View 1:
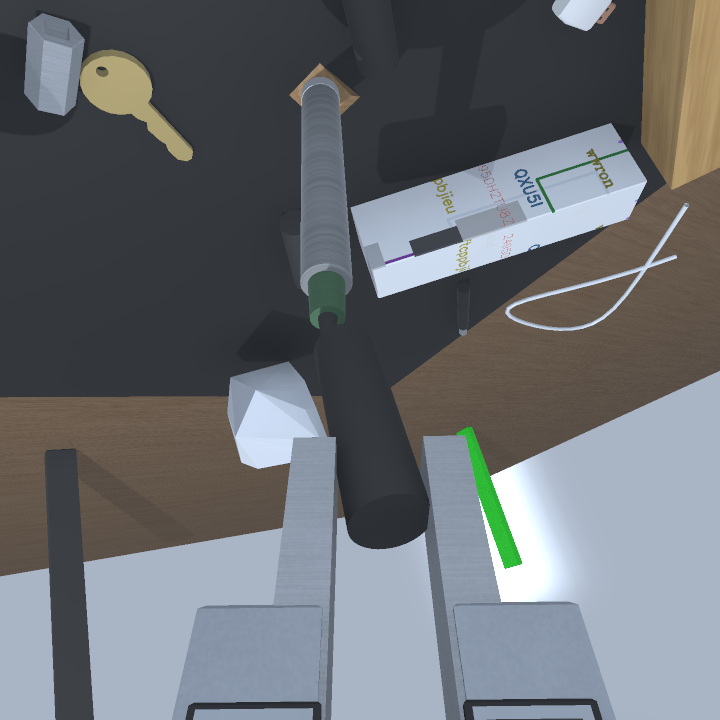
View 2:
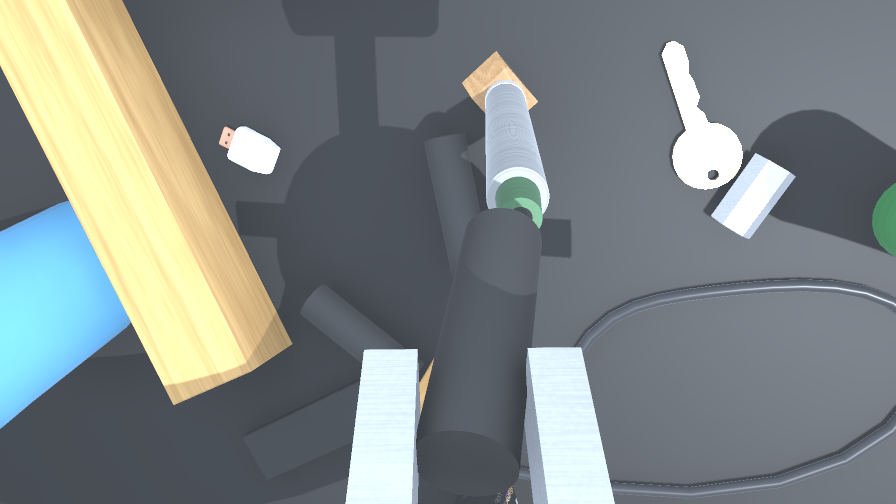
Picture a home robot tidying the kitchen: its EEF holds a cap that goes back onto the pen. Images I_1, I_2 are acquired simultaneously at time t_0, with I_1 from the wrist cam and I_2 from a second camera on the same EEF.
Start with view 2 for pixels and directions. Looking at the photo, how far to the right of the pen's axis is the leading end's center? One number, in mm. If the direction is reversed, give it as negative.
-4
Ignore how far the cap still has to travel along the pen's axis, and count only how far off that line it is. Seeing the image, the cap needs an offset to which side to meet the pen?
The right
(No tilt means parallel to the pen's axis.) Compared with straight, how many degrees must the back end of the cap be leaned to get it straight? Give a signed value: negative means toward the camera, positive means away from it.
-14°
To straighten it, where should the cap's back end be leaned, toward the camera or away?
It should be leaned toward the camera.
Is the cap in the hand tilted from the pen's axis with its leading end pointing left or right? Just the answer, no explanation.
right
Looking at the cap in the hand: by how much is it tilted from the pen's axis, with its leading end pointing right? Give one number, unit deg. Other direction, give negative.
+9
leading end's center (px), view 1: (344, 348)
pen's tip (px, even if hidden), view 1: (328, 343)
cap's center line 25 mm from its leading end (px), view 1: (361, 413)
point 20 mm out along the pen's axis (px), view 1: (330, 407)
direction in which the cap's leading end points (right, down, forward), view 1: [-0.18, -0.60, 0.78]
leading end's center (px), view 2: (502, 238)
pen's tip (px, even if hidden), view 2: (522, 233)
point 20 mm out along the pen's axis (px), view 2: (528, 276)
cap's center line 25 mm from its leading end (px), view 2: (488, 323)
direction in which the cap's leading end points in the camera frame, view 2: [0.16, -0.62, 0.77]
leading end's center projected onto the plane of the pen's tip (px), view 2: (502, 234)
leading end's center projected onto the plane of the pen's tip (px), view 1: (344, 341)
